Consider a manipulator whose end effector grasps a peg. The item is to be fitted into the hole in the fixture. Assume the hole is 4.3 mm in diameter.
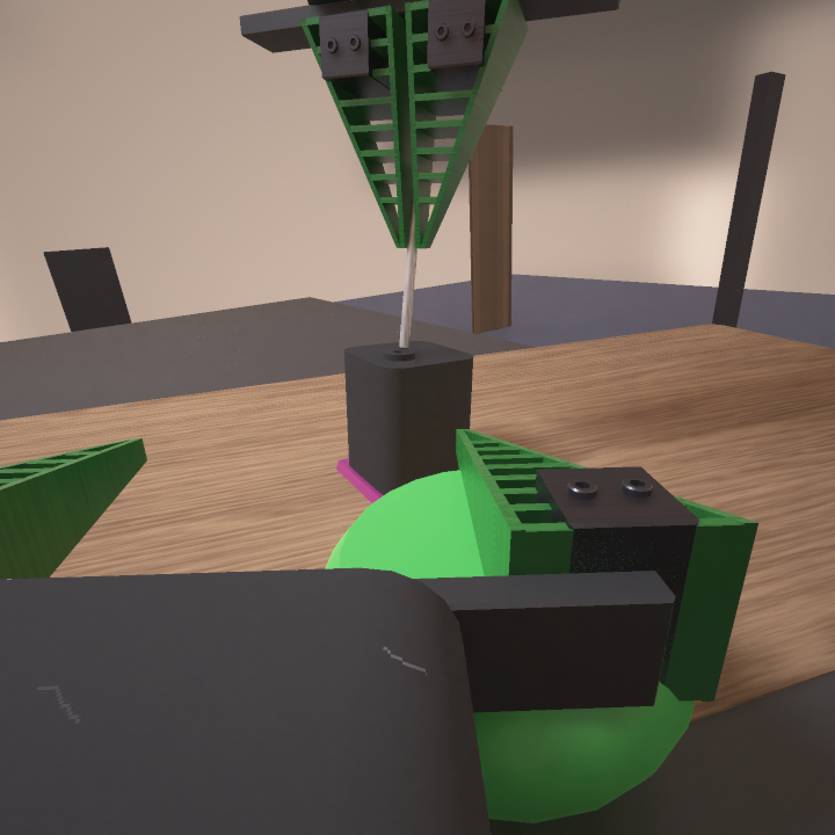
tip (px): (404, 348)
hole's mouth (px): (399, 351)
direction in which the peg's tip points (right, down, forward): [-0.09, 0.96, 0.26]
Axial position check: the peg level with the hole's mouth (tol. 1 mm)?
yes
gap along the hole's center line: 0.3 mm
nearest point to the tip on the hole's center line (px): (399, 350)
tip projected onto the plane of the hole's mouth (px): (404, 349)
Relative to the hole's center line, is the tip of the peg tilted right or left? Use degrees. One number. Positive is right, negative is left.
-5
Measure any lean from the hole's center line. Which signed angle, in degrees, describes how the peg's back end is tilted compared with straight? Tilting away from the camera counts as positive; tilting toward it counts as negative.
+5°
